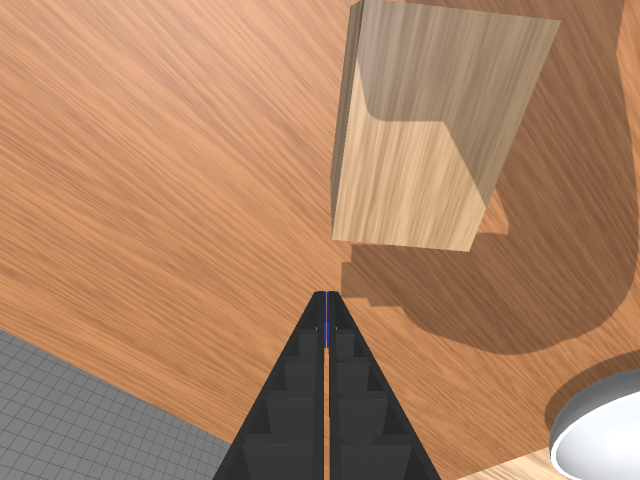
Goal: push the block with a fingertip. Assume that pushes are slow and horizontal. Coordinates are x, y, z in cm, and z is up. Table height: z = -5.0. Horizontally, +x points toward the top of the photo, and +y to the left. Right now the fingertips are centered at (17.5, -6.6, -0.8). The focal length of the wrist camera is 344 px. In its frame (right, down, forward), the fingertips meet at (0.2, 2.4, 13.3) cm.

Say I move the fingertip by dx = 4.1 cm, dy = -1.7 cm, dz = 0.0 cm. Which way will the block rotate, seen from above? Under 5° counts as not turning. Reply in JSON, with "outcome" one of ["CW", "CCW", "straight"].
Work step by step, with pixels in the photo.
The push goes from (326, 303) to (379, 209).
In the photo, it goes mostly up.
The center of mass is at (407, 124). Projected to the push's height, it's at (418, 138).
The push's line passes through the center of mass.
Pushing up, through the center of mass, slides it with almost no turn.
Answer: {"outcome": "straight"}

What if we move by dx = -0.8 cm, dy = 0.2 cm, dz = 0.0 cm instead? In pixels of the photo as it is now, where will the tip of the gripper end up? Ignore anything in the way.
(322, 318)

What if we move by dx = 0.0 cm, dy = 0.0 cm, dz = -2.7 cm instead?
(326, 262)

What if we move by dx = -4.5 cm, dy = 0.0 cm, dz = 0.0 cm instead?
(325, 377)

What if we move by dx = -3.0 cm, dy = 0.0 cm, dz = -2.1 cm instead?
(325, 318)

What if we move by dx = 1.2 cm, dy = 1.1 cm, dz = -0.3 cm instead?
(298, 272)
